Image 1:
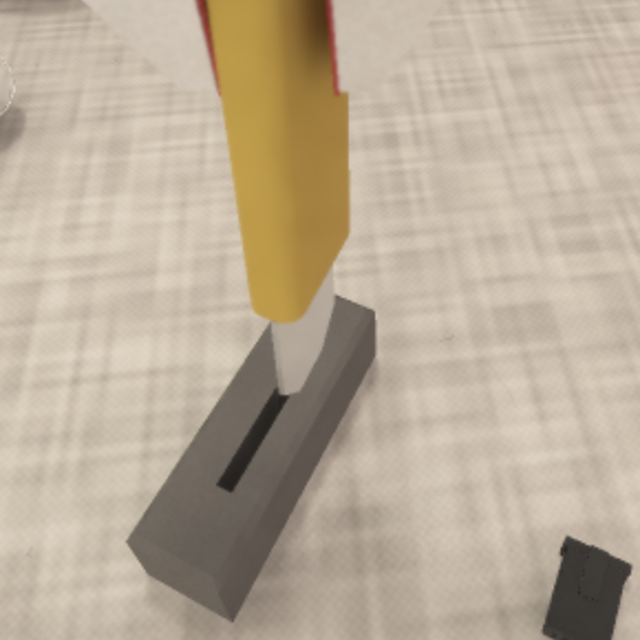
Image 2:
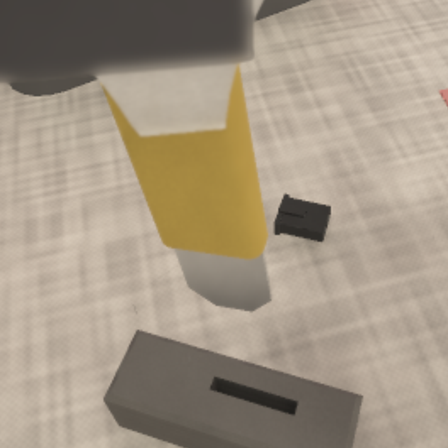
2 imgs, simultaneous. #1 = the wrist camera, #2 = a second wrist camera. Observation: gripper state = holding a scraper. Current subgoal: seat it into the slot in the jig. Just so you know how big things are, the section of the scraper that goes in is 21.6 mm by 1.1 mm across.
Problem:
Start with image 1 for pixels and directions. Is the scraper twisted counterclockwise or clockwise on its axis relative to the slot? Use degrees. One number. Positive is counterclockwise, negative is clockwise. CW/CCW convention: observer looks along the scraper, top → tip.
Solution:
+4.1
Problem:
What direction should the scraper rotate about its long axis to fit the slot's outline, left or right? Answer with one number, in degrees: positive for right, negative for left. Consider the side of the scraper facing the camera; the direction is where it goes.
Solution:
-4.1
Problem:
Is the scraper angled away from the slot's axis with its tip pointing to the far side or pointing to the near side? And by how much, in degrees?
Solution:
3.1° to the near side
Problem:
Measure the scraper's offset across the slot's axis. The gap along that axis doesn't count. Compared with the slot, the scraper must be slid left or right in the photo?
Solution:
Left
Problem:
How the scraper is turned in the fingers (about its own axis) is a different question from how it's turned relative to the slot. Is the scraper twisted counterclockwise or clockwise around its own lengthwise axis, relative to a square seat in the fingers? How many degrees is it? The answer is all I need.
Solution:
20.8° clockwise
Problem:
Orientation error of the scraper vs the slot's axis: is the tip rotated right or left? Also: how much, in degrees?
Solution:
2.2° left
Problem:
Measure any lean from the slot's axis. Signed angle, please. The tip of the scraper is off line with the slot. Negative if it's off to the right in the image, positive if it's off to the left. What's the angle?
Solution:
2.2°
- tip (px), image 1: (309, 369)
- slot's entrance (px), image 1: (255, 436)
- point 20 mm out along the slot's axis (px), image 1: (243, 393)
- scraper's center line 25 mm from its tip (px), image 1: (304, 290)
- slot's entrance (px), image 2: (253, 395)
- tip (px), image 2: (234, 307)
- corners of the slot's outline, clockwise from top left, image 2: (214, 376), (298, 401), (294, 415), (209, 389)
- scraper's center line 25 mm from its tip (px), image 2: (219, 253)
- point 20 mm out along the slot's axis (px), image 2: (249, 365)
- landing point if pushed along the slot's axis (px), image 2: (240, 350)
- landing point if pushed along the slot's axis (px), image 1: (317, 427)
